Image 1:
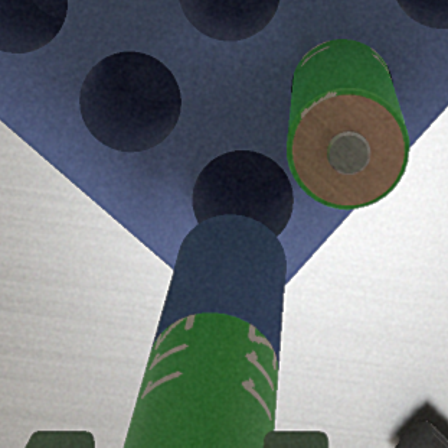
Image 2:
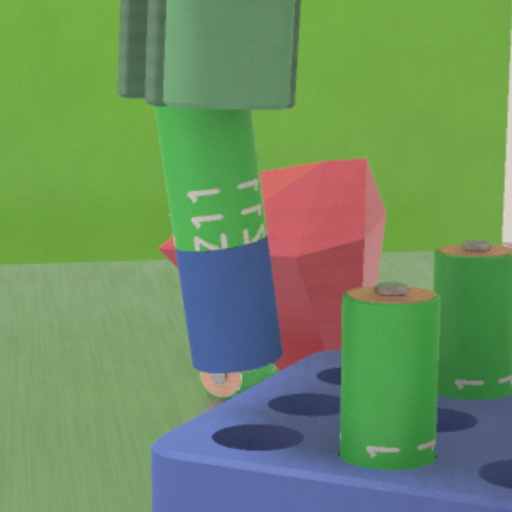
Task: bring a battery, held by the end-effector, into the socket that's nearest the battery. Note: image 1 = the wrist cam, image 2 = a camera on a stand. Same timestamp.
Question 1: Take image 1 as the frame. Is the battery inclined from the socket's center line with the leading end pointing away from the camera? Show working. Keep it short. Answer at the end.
Leading end at [232, 263]
20 mm back along its center line: [212, 375]
If it were straight, that would be at [213, 352]
The difference has a component of 24.1 px away from the camera
At about 9.05 px/mm, that's 24.1 / 9.05 = 2.7 mm
Its back end leans asin(2.7 / 20) = 8° that way, so its leading end points towards the camera
So: no
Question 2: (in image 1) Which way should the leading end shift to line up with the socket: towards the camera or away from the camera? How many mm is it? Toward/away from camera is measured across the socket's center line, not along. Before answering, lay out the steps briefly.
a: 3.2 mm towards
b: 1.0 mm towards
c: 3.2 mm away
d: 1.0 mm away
Image 1: leading end at [232, 263], socket at [242, 200]
Image 2: leading end at [237, 361], socket at [257, 437]
Let g be the gap along the axis, d the offset away from image 1's camera, and s the offset to the right in image 1
s ≈ 0.3 mm
In image 1 it looks 7.8 mm out along the axis: 0.39 g + 0.92 d = 7.8
In image 2 it looks 11.8 mm out along the axis: 0.96 g - 0.03 d - 0.29 s = 11.8
Solving: g = 12.5 mm, d = 3.2 mm
So: a
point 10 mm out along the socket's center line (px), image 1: [236, 230]
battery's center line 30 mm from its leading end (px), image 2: [211, 172]
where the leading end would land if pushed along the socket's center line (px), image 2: [238, 438]
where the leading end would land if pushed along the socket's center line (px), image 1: [240, 221]
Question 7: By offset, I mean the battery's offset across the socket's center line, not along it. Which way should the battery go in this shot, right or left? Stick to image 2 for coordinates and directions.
It should go right.
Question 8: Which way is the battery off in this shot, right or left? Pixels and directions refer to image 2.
It's off to the left.
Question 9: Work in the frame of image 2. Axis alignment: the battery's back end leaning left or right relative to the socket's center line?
left
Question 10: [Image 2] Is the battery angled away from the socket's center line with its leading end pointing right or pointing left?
right
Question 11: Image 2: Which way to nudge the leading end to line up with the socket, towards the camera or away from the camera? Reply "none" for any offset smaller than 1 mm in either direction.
none
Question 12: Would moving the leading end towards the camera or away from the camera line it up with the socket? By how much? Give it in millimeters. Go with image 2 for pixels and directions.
away, 0.6 mm
